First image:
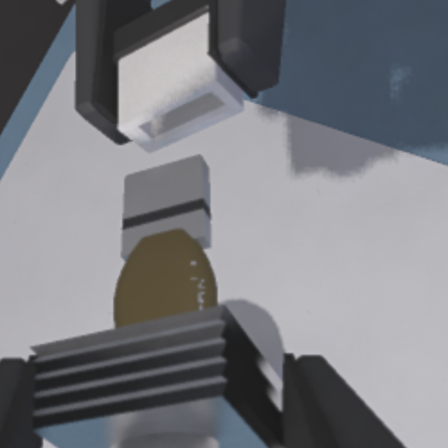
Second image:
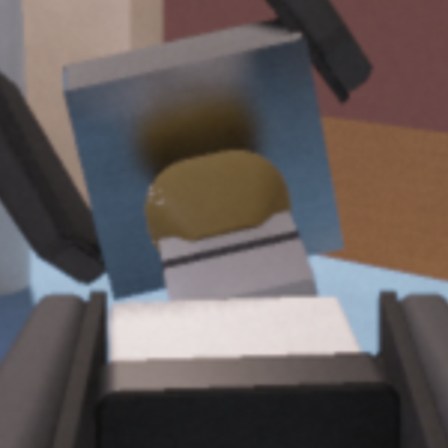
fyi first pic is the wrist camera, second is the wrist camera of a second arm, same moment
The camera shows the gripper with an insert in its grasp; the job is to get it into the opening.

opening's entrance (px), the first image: (180, 119)
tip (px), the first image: (166, 170)
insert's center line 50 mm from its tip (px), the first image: (163, 385)
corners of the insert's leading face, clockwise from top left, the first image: (126, 174), (200, 153), (207, 165), (134, 185)
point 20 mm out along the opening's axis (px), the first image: (183, 197)
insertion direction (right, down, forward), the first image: [-0.01, -0.88, 0.47]
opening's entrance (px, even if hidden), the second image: (224, 350)
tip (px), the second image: (246, 308)
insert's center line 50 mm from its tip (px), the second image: (205, 165)
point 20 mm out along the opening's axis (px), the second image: (211, 289)
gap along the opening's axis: 11.9 mm
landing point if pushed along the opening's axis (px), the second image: (256, 346)
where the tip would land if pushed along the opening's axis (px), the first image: (165, 124)
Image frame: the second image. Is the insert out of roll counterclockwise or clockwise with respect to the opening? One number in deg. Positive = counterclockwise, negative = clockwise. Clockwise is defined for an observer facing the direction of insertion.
-12
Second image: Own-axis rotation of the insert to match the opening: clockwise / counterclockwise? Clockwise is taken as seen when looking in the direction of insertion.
counterclockwise
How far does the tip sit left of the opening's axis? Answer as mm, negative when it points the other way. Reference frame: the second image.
-3.6
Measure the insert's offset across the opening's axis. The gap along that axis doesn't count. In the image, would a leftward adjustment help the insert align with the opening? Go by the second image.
Yes
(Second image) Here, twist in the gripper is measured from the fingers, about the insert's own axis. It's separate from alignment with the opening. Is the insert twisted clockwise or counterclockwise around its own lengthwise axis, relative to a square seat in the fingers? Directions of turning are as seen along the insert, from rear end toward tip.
counterclockwise
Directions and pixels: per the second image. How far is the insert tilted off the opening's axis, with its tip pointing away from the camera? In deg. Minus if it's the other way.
+5
